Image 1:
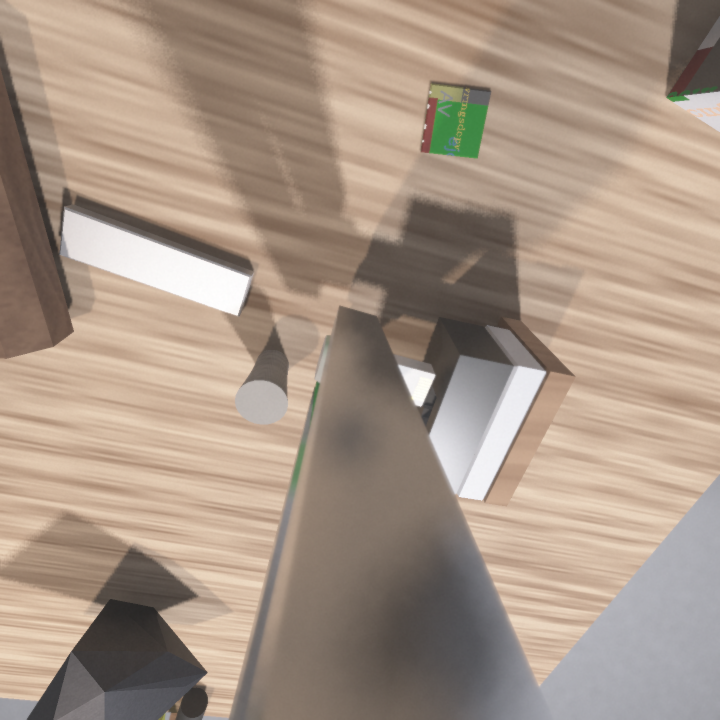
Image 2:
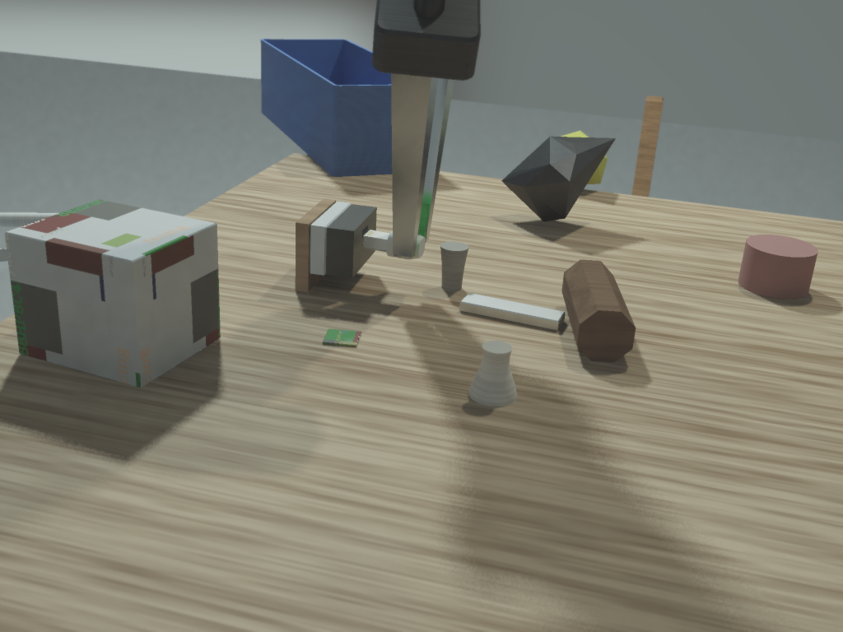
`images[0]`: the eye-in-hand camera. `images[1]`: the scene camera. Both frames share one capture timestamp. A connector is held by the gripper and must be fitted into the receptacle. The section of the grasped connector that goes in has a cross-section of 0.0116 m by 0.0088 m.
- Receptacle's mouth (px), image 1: (428, 407)
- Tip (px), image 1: (426, 385)
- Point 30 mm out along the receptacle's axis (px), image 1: (335, 390)
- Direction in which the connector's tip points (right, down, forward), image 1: [0.95, 0.26, 0.15]
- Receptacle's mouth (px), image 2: (364, 233)
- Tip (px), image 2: (366, 238)
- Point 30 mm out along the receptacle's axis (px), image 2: (414, 239)
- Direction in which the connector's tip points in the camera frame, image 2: [-0.96, -0.18, 0.23]
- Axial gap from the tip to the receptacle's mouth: 2.9 mm
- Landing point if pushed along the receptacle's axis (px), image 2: (361, 237)
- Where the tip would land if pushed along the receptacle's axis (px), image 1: (435, 387)
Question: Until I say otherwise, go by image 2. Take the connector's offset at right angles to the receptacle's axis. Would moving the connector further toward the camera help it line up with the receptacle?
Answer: No
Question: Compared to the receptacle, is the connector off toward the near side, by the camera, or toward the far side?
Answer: Toward the near side, 7.1 mm.
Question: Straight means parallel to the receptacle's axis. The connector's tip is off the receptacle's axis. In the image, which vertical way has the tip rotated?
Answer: Up
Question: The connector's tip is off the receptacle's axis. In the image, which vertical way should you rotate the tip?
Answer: Down
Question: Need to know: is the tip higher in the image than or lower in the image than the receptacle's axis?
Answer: Lower
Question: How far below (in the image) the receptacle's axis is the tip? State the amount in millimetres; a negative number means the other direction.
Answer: 2.6
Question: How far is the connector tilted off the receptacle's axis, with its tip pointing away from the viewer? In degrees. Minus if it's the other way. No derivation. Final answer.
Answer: 3
